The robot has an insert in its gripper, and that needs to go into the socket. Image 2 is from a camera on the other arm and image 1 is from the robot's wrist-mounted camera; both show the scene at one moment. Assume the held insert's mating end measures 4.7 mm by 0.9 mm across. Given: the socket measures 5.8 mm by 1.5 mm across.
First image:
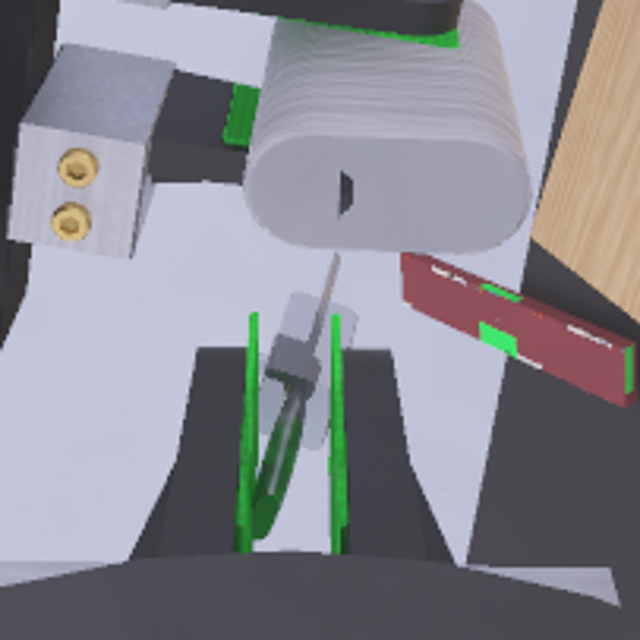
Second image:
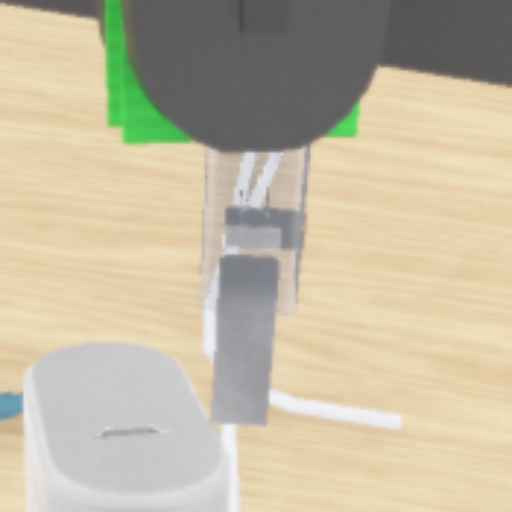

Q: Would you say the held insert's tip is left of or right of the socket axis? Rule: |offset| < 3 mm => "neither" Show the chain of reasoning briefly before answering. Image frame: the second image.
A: Leading end at [238, 421], socket at [129, 430]
Gap along the axis ≈ 0.6 mm
Pushed straight in, it lands at [238, 428]
Its miss has a component of 108.8 px right
Scale that way ≈ 11.92 px/mm
Offset = 108.8 / 11.92 = 9.1 mm
So: Right
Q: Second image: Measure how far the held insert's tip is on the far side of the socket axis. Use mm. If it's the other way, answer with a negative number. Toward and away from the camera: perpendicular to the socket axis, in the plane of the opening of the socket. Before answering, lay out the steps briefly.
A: The second image: leading end at [238, 421], socket at [129, 430]
The first image: leading end at [333, 268], socket at [346, 194]
Let g be the gap along the axis, d the offset away from the second image's camera, and s the offset to the right in the second image
s ≈ 9.1 mm
In the second image it looks 0.7 mm out along the axis: 0.9 g + 0.44 d - 0.02 s = 0.7
In the first image it looks -1.0 mm across the axis (right is positive): 0.98 d - 0.19 s = -1.0
Solving: g = 0.6 mm, d = 0.7 mm
So: 0.7
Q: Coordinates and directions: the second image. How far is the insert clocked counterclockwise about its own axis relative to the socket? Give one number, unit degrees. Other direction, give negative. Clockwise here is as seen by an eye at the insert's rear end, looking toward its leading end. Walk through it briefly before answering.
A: Across its leading end, its midline runs from [211, 420] to [265, 423]
Matched to the socket, that would run from [212, 423] to [264, 420]
So it's rolled about 15° clockwise
So: -15
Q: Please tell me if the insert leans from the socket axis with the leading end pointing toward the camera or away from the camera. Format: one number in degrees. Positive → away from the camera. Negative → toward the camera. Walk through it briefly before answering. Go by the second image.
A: If it were straight, the insert would be seen about 64° from end-on
It's seen about 58° from end-on
Its rear end leans 64 - 58 = 6° toward the camera, so its leading end points away from the camera
So: 6
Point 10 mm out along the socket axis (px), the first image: [343, 240]
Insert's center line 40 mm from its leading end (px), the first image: [264, 513]
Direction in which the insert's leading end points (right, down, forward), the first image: [0.17, -0.33, 0.93]
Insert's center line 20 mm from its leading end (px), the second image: [253, 201]
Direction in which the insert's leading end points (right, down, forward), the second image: [-0.02, 0.90, 0.44]
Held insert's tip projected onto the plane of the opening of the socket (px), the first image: [334, 265]
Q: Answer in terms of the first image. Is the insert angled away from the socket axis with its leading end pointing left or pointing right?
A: Right
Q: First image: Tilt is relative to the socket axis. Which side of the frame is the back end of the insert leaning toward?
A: Left
